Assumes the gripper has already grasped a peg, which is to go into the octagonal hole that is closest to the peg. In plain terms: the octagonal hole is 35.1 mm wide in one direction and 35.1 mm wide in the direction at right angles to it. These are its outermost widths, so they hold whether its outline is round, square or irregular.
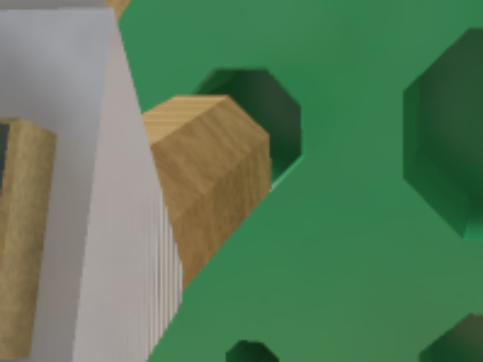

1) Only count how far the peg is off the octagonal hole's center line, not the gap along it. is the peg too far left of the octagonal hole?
no
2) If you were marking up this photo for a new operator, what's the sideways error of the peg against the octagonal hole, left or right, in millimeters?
Right, 1.3 mm
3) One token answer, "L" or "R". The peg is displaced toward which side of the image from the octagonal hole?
R
